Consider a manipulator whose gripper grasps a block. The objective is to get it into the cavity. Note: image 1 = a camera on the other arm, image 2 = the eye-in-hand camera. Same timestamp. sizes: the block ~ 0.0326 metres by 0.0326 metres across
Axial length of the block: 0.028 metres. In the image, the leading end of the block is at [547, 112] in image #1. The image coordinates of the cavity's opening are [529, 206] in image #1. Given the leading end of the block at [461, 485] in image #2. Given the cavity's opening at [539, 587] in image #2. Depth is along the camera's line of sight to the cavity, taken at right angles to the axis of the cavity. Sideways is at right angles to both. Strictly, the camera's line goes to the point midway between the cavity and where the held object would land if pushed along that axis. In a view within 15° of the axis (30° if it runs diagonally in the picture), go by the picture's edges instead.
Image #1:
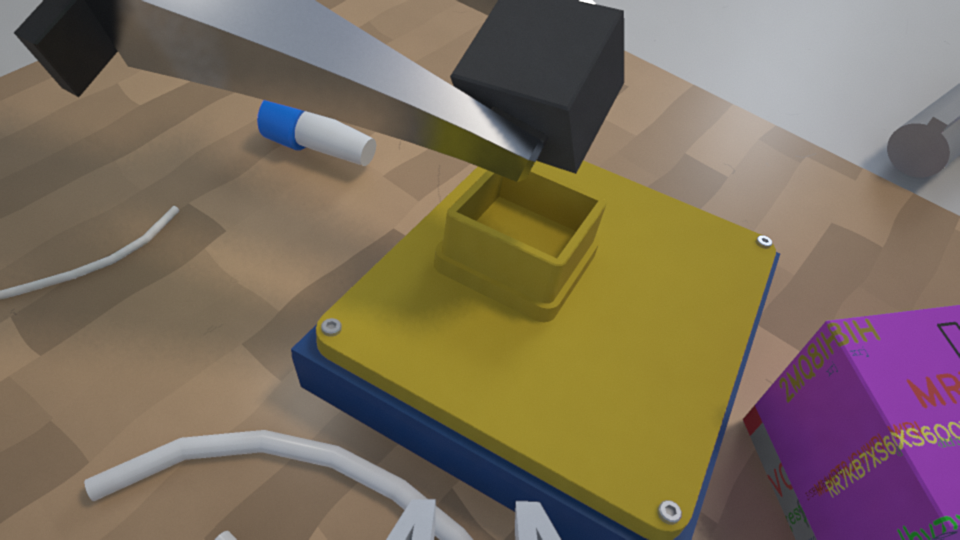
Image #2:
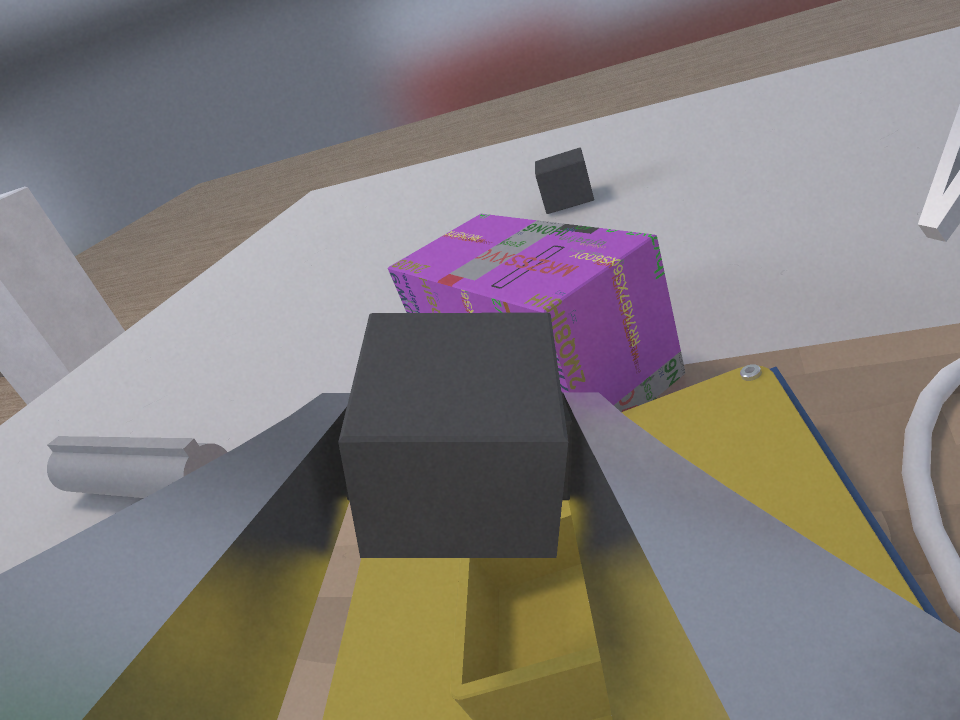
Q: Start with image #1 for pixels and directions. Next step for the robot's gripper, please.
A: Swing the block's rear end 14 degrees right and 24 degrees away from the camera, pivoting on its leading end. Move the block 1 mm right and 1 mm towards the camera. Then slide it straight in.

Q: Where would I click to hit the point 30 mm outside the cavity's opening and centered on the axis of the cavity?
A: [549, 124]

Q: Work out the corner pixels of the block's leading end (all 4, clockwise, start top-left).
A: [523, 59], [621, 85], [575, 172], [474, 140]

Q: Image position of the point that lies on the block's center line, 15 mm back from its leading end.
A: [542, 77]

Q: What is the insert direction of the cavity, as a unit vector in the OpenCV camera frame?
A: [-0.14, 0.71, 0.69]

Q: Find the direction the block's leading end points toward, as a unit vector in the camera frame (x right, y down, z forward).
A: [0.19, 0.42, 0.89]

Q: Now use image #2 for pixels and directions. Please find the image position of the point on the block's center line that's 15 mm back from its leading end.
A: [458, 426]

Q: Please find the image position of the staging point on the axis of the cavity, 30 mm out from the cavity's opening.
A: [472, 489]

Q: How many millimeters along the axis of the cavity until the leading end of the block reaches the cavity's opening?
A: 33 mm

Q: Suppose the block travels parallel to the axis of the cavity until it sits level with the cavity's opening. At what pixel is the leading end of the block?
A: [535, 594]

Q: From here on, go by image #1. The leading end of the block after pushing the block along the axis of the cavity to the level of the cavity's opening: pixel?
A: [526, 202]

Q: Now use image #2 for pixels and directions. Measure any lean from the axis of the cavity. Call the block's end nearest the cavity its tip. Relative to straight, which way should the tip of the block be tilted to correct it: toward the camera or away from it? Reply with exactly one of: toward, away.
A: toward

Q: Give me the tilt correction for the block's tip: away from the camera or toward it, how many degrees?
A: Toward the camera, 19°
